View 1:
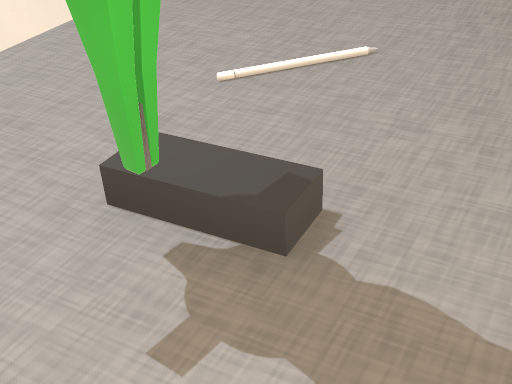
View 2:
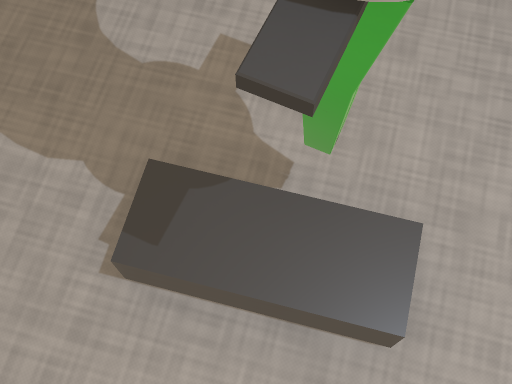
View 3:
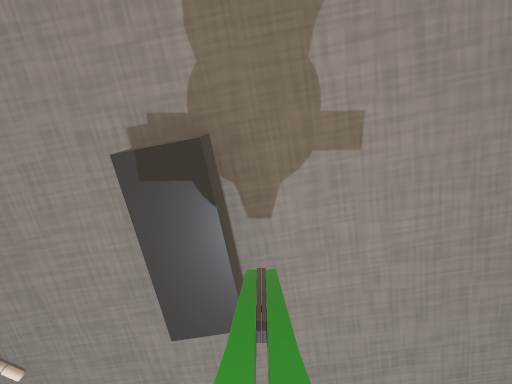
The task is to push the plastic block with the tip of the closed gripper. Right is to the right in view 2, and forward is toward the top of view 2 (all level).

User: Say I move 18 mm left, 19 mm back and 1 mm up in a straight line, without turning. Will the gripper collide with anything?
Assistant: No
